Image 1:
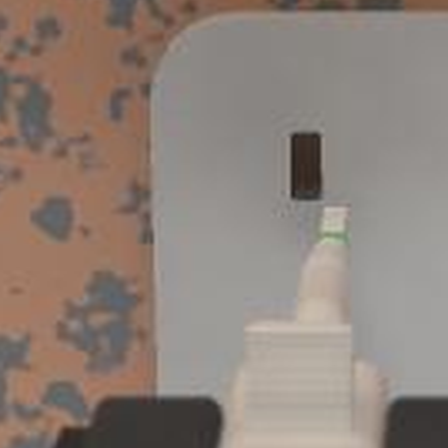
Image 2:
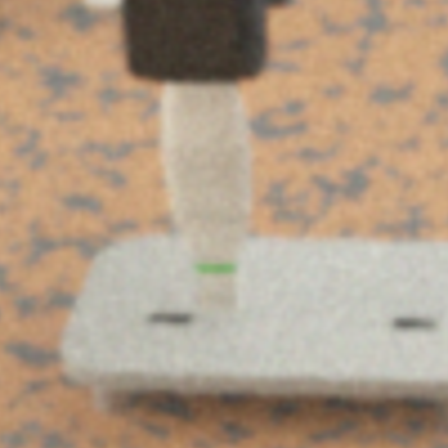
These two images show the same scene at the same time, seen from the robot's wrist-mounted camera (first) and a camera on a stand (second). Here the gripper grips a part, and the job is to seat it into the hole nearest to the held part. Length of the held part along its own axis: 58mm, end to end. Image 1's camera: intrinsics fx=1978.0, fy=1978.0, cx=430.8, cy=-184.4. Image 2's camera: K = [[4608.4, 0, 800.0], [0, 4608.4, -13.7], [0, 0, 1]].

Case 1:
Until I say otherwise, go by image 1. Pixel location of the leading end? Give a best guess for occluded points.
[336, 235]
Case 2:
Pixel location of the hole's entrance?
[306, 166]
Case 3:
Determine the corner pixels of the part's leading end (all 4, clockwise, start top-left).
[324, 205], [346, 205], [347, 263], [325, 263]
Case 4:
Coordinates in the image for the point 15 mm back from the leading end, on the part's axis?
[324, 328]
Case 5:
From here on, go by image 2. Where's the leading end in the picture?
[220, 308]
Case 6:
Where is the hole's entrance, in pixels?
[170, 318]
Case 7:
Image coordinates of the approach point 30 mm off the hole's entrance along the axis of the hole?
[147, 72]
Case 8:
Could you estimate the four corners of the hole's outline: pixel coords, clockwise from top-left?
[149, 312], [195, 313], [191, 324], [145, 323]
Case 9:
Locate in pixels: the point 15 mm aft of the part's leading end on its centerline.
[209, 187]
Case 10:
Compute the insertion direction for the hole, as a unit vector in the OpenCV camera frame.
[0.01, 0.89, 0.46]
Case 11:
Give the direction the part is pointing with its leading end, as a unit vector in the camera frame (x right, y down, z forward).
[0.01, 0.89, 0.46]
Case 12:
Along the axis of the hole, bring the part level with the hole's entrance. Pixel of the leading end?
[220, 309]
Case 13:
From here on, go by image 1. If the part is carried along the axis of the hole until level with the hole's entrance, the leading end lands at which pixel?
[336, 234]
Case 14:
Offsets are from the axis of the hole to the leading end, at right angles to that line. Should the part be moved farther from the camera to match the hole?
No
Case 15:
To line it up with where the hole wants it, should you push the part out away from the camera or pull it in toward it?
Pull in
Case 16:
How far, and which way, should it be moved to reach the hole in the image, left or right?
3 mm left
